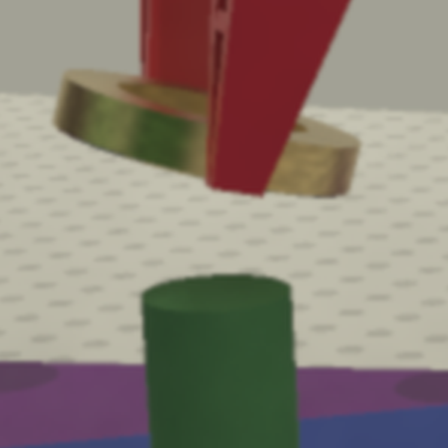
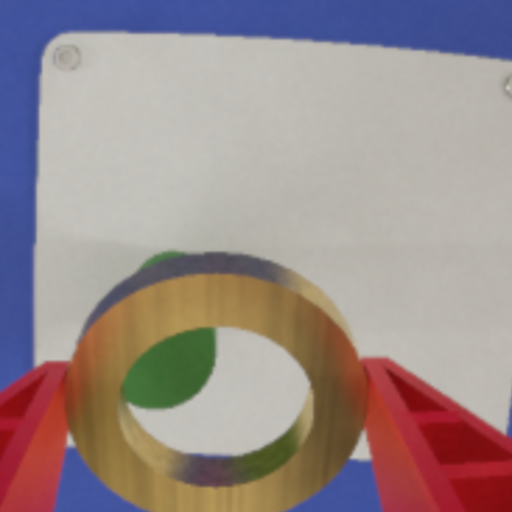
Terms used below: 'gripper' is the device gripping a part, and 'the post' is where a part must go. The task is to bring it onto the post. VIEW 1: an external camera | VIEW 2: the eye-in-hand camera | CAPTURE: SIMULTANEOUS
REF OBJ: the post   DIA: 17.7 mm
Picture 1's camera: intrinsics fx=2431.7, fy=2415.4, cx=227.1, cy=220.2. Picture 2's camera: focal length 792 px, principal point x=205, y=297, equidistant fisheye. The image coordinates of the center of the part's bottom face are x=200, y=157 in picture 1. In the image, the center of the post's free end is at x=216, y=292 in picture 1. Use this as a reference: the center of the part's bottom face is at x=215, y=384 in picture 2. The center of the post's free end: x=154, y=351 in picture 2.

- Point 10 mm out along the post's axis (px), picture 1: x=211, y=208
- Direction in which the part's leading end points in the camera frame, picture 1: [-0.23, 0.96, 0.15]
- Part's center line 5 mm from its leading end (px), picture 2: x=215, y=407
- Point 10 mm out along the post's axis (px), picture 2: x=148, y=369
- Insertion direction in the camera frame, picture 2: [0.02, -0.17, 0.99]
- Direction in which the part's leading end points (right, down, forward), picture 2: [0.01, -0.45, 0.89]
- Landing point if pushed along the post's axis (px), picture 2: x=216, y=356
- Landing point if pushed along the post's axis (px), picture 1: x=207, y=274
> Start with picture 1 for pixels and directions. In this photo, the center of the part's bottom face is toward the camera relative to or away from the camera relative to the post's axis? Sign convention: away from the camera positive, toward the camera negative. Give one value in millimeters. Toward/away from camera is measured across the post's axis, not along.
+8.8
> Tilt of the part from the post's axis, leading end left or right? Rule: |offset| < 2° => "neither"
Left
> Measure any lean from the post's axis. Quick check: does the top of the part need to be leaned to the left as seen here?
Yes.
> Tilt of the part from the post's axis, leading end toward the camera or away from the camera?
Toward
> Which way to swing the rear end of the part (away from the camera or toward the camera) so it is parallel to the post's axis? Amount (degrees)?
Toward, 3°
